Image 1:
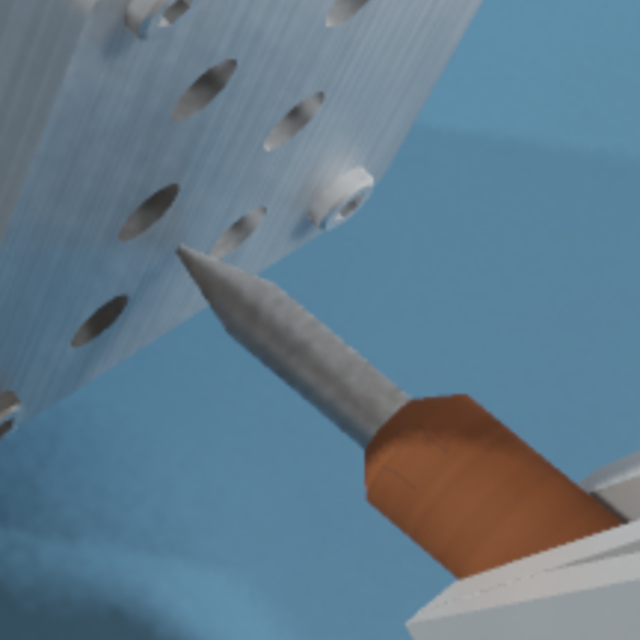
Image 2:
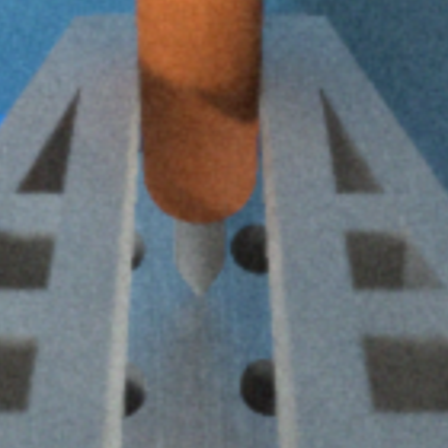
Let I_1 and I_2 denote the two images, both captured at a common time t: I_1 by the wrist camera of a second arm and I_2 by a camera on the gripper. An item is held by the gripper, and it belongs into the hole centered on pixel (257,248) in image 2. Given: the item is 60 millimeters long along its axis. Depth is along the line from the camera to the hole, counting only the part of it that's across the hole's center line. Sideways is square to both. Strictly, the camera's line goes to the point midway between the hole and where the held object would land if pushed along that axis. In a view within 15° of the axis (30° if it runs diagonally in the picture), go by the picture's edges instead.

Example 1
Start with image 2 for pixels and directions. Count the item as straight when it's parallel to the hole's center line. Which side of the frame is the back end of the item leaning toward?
Left
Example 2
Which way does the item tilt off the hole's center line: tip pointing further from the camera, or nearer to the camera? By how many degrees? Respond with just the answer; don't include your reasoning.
Further, 4°
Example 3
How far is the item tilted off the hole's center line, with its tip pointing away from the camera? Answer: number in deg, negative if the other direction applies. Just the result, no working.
4
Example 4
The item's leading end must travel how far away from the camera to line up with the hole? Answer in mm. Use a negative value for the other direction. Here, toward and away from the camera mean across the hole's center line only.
5.0
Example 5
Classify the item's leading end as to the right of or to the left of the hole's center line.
Left
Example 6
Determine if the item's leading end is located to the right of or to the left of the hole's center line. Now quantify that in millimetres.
Left, 4.2 mm
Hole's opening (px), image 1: [100, 321]
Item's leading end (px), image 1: [179, 248]
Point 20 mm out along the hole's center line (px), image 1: [314, 548]
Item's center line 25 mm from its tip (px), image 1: [486, 507]
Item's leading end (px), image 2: [199, 293]
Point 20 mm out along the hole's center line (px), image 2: [281, 106]
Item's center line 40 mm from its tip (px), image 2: [199, 9]
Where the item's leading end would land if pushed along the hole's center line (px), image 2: [199, 294]
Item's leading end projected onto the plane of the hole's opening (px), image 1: [177, 246]
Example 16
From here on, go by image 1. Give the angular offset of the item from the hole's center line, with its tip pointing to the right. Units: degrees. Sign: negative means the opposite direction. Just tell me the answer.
-6
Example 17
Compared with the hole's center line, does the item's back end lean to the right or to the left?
Right
